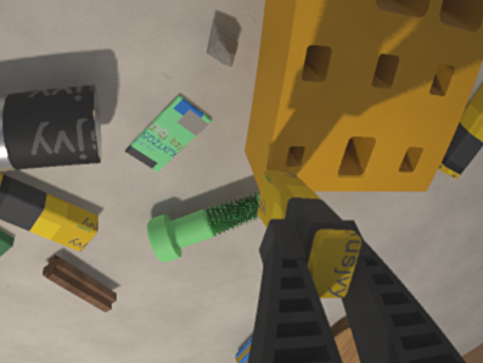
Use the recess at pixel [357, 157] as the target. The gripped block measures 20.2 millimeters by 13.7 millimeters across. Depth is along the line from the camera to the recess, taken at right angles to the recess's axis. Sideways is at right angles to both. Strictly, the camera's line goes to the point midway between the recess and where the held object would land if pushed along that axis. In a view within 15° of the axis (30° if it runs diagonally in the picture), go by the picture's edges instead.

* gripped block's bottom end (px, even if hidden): (275, 194)
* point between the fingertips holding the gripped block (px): (307, 234)
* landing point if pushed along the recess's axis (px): (267, 175)
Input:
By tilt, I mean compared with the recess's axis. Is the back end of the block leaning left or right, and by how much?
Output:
Right, 11°
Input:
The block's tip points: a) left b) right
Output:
a
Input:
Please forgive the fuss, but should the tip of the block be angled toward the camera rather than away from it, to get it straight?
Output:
Yes
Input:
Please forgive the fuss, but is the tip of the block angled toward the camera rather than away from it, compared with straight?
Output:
No
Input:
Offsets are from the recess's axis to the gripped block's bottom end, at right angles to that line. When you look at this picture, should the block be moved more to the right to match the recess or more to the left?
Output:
right
